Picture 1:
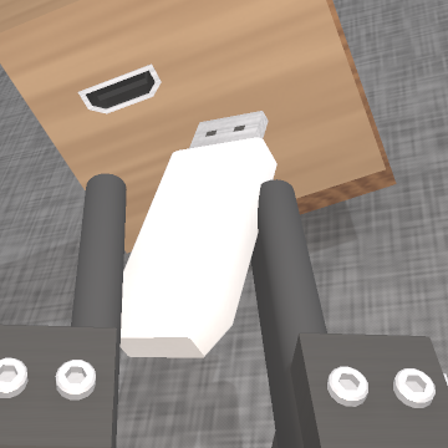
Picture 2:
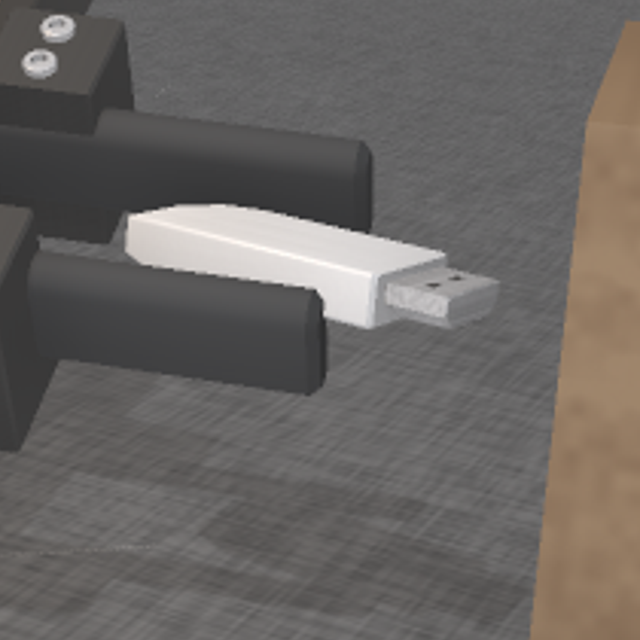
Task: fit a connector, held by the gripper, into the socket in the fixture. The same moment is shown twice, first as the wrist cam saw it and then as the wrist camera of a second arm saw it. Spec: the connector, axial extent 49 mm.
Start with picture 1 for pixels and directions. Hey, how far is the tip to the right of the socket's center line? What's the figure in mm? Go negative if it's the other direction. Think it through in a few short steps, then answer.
Tip at [235, 124], socket at [122, 91]
Gap along the axis ≈ 13.2 mm
Pushed straight in, it lands at [229, 86]
Its miss has a component of 107.6 px to the right
Scale that way ≈ 4.75 px/mm
Offset = 107.6 / 4.75 = 22.7 mm
So: 22.7
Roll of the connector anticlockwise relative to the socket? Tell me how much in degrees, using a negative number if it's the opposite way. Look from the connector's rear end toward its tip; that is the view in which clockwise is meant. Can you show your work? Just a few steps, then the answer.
Across its tip, its midline runs from [204, 129] to [267, 118]
Matched to the socket, that would run from [203, 127] to [268, 120]
So it's rolled about 5° anticlockwise
So: 5
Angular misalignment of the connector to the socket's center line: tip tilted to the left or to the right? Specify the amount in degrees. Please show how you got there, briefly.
Tip at [235, 124]
30 mm back along its center line: [193, 245]
If it were straight, that would be at [252, 233]
The difference has a component of 58.7 px to the left
At about 6.03 px/mm, that's 58.7 / 6.03 = 9.7 mm
Its rear end leans asin(9.7 / 30) = 19° that way, so its tip points to the right
So: 19° right
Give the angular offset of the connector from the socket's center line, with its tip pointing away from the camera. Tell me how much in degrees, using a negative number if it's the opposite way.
-8
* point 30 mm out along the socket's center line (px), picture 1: [117, 186]
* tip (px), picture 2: [472, 306]
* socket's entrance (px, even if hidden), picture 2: [597, 214]
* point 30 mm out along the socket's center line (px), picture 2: [377, 187]
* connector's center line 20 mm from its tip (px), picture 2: [338, 272]
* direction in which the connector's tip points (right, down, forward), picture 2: [0.85, 0.21, -0.49]
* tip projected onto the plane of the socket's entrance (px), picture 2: [576, 319]
